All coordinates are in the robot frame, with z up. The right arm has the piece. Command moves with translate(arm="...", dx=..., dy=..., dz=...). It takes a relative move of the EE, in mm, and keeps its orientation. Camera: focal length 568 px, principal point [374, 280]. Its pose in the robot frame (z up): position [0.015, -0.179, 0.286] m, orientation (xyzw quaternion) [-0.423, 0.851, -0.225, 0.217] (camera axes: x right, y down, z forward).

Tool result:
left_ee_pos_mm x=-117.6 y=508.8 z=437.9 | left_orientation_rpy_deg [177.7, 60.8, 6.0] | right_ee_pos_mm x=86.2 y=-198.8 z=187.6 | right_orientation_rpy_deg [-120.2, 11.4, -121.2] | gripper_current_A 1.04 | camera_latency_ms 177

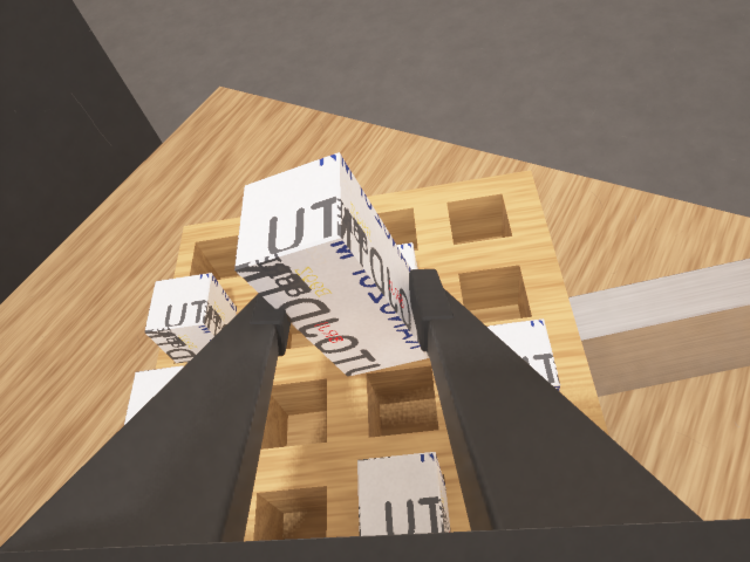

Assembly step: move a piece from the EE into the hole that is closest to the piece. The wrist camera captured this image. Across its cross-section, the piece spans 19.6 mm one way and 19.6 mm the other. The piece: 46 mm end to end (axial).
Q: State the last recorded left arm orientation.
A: [177.7, 60.8, 6.0]
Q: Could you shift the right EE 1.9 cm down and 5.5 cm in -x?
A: translate(arm="right", dx=-55.0, dy=0.0, dz=-19.0)
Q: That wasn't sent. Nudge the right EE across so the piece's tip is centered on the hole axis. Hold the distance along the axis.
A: translate(arm="right", dx=3.4, dy=1.3, dz=0.0)
